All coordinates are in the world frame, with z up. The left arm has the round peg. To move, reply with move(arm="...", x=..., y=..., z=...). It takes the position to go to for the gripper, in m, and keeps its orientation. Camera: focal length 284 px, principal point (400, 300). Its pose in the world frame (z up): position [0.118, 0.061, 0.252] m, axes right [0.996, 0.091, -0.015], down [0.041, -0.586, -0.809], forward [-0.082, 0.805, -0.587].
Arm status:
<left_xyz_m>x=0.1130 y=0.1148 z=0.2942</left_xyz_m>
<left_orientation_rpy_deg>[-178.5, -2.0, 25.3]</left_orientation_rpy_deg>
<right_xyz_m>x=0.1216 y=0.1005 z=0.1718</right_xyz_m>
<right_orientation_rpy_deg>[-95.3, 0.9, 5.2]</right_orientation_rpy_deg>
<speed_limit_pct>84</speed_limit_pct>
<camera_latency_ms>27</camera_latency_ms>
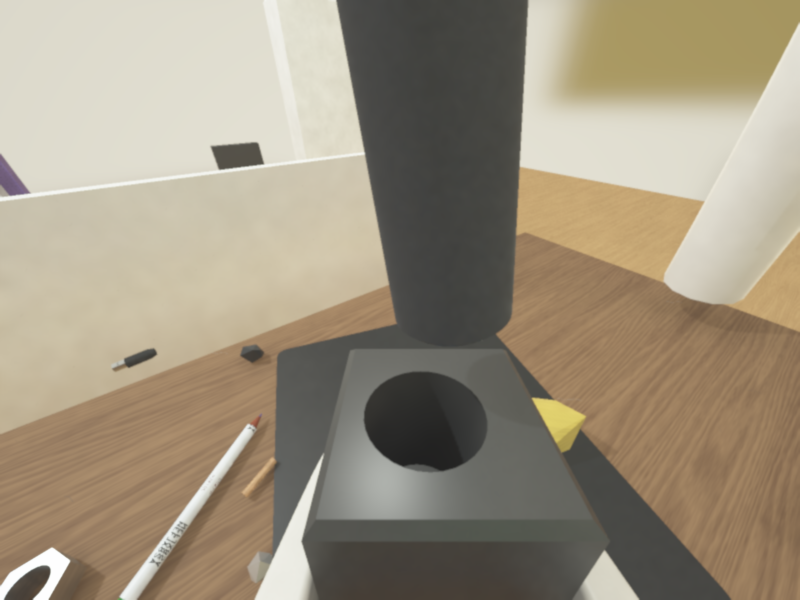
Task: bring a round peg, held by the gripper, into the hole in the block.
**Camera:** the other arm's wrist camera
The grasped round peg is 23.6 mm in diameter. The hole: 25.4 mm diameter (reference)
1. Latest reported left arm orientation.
[-178.5, -2.0, 25.3]
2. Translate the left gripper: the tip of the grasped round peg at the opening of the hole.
move(arm="left", x=0.1082, y=0.1022, z=0.2784)
